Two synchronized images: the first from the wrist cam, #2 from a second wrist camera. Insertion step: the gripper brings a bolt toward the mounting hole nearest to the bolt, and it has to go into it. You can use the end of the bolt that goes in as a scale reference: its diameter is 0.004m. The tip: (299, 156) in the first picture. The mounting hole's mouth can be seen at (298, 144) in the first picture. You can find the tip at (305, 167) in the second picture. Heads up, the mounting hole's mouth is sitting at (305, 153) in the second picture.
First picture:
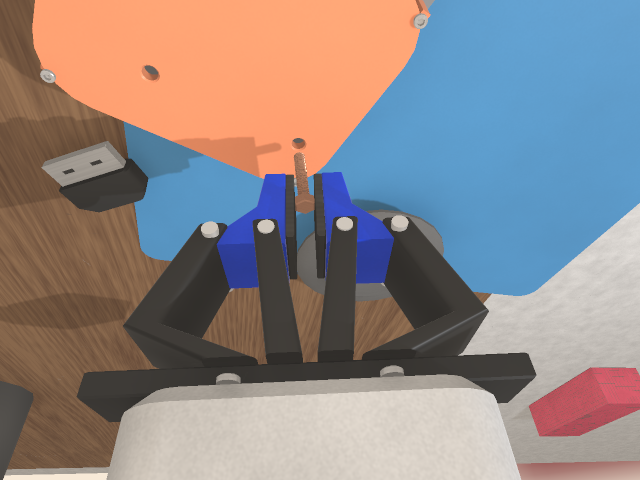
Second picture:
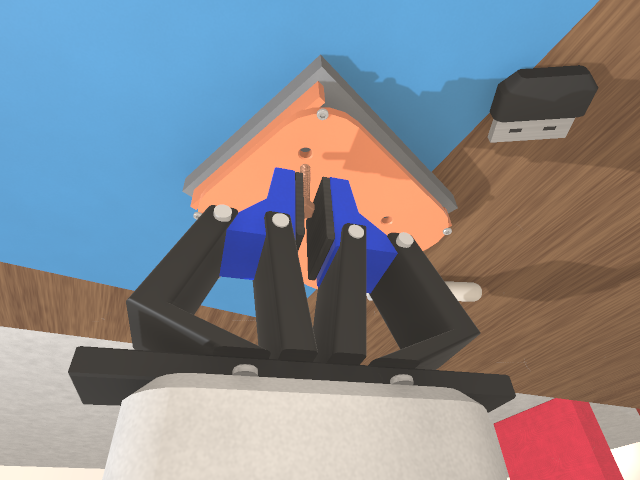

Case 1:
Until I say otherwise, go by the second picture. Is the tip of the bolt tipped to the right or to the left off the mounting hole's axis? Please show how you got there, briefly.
Tip at (305, 167)
10 mm back along its center line: (304, 185)
If it were straight, that would be at (305, 186)
The difference has a component of 1.3 px to the left
At about 2.85 px/mm, that's 1.3 / 2.85 = 0.5 mm
Its back end leans asin(0.5 / 10) = 3° that way, so its tip points to the right
=> Right
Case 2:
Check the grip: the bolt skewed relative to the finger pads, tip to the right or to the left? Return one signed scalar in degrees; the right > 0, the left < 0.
4
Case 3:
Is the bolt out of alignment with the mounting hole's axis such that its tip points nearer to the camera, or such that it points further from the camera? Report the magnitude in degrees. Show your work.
Tip at (305, 167)
10 mm back along its center line: (304, 185)
If it were straight, that would be at (305, 186)
The difference has a component of 1.5 px nearer to the camera
At about 2.1 px/mm, that's 1.5 / 2.1 = 0.7 mm
Its back end leans asin(0.7 / 10) = 4° that way, so its tip points further from the camera
=> 4 degrees further
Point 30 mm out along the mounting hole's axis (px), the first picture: (299, 202)
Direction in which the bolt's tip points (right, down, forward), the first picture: [-0.11, -0.80, 0.59]
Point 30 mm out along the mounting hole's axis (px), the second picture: (308, 211)
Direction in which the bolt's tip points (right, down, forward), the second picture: [0.00, -0.72, 0.69]
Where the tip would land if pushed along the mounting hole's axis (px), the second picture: (304, 154)
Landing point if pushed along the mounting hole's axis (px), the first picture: (298, 143)
